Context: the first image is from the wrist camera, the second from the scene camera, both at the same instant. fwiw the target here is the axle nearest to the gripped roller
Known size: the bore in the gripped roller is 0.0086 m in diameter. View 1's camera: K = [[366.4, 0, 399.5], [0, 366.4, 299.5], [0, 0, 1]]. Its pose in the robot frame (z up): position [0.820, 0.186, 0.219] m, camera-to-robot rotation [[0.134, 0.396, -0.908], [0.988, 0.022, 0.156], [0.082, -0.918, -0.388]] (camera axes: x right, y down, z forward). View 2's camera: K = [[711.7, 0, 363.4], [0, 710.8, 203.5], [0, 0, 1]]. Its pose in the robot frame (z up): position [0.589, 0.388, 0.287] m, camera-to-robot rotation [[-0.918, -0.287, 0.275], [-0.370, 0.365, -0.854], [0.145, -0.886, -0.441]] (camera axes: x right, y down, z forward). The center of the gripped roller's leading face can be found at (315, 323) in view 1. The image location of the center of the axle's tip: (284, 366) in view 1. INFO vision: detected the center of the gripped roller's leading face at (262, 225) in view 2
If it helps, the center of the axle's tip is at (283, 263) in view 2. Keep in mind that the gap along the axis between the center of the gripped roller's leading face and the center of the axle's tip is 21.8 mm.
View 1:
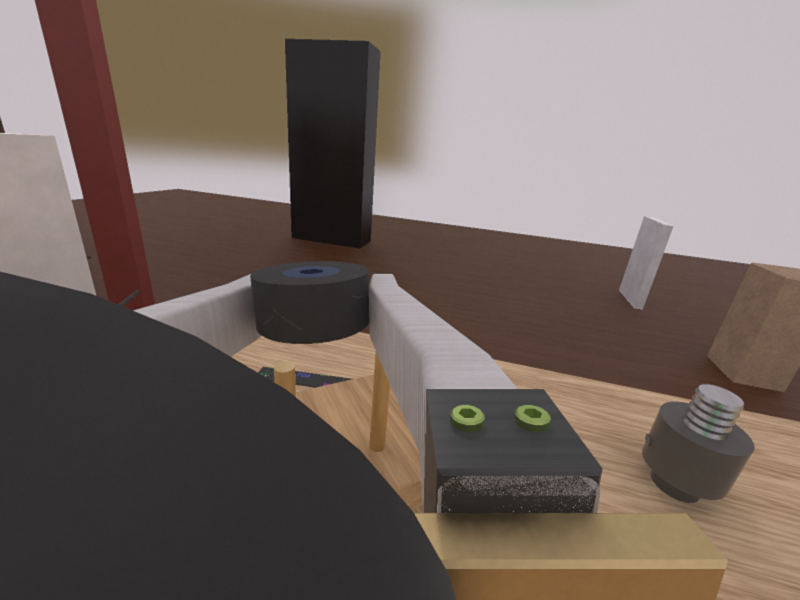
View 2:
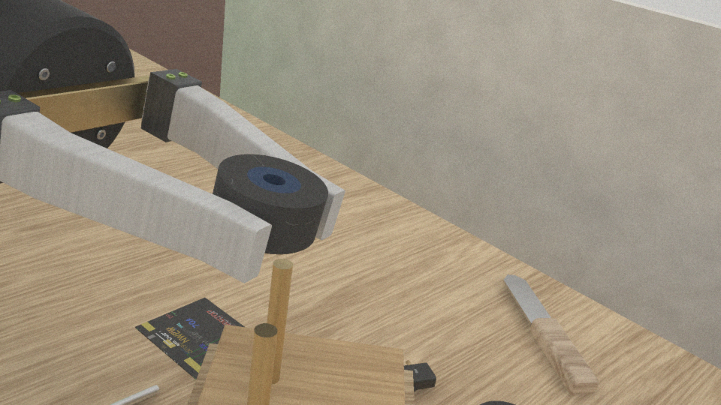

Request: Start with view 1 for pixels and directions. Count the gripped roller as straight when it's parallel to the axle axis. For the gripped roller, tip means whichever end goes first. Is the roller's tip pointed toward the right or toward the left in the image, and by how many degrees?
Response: Toward the right, 3°

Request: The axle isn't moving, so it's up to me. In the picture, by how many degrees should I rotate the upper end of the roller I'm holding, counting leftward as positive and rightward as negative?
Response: -3°

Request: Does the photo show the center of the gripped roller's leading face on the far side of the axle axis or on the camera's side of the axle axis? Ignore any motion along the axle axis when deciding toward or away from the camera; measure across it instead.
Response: camera's side

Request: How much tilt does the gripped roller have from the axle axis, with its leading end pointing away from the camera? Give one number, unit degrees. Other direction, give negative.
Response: -8
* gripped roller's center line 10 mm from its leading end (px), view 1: (313, 297)
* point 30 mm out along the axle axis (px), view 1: (281, 297)
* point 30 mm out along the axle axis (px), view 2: (290, 197)
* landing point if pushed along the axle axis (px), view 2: (257, 274)
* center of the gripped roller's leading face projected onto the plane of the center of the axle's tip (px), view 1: (315, 372)

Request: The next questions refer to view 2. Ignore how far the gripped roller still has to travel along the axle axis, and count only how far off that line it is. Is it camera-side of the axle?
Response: Yes.

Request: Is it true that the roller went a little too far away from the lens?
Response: No
